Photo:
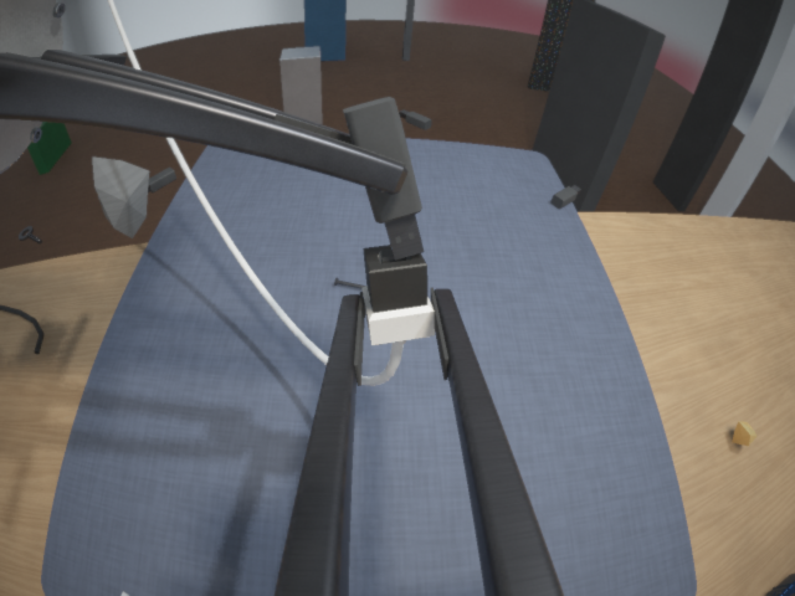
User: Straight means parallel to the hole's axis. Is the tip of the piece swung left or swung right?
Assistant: It's swung right.
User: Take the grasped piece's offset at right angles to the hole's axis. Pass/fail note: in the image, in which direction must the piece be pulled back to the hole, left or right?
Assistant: Left
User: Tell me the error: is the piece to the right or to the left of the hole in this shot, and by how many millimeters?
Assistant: To the right, 3.8 millimeters
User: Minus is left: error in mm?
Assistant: 3.8 mm
